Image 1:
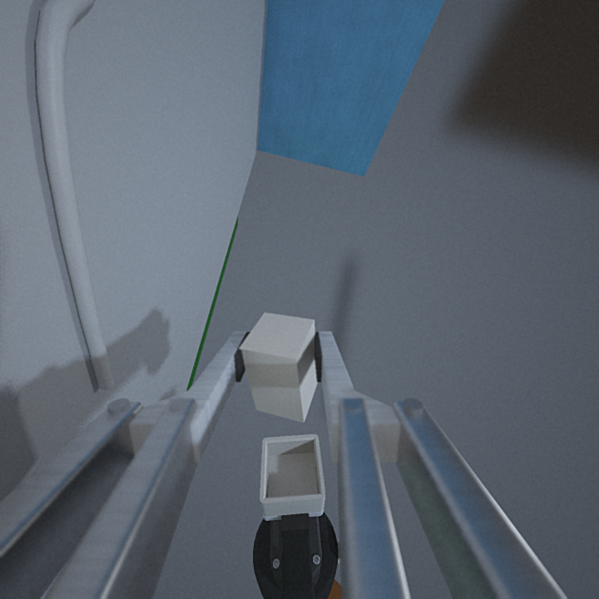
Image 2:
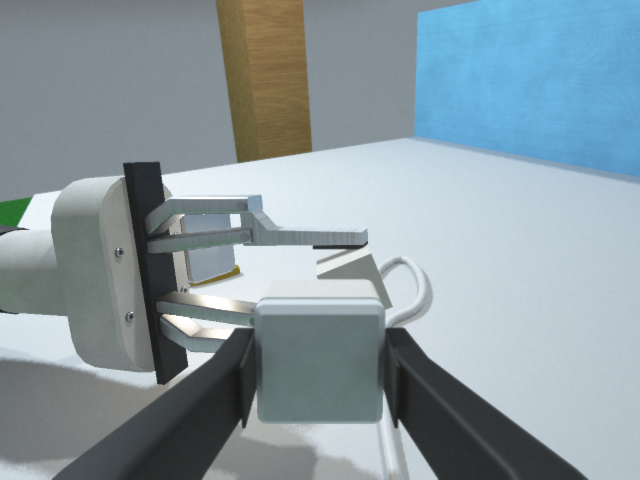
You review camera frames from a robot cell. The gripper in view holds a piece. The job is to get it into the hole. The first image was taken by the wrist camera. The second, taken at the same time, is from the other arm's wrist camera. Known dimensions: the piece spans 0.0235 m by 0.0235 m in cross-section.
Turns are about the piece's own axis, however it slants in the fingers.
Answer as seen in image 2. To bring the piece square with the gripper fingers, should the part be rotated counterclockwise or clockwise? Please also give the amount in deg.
18 degrees clockwise
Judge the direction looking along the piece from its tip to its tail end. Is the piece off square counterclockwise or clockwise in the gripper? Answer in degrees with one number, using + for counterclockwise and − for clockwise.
18
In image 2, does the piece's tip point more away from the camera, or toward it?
Toward
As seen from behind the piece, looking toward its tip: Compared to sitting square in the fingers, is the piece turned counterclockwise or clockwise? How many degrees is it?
18 degrees clockwise
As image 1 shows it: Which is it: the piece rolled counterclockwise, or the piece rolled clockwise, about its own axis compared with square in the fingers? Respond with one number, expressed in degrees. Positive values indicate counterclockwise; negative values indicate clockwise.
-18
